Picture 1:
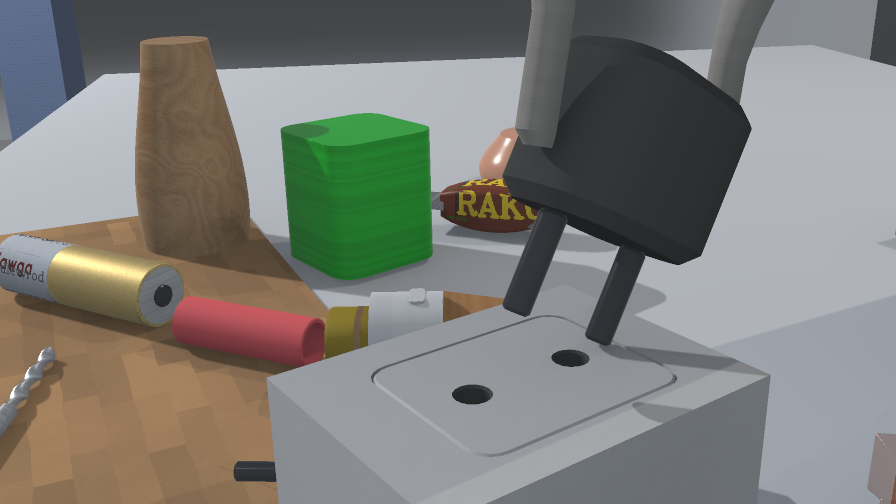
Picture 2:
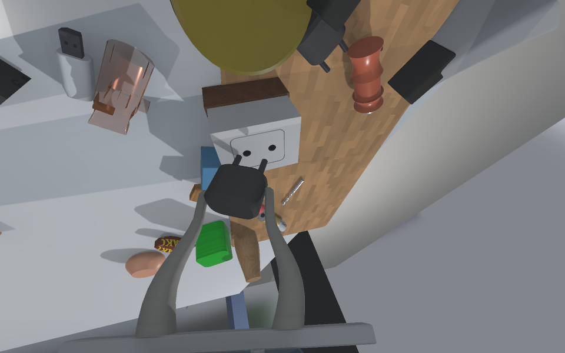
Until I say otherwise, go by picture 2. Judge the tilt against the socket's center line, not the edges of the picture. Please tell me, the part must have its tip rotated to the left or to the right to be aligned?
To the left.
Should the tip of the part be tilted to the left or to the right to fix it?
The tip should be tilted to the left.
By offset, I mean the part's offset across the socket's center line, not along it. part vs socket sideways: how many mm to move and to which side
6.9 mm, right
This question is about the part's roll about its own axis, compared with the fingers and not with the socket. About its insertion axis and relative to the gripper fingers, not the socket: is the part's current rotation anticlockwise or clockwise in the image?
clockwise
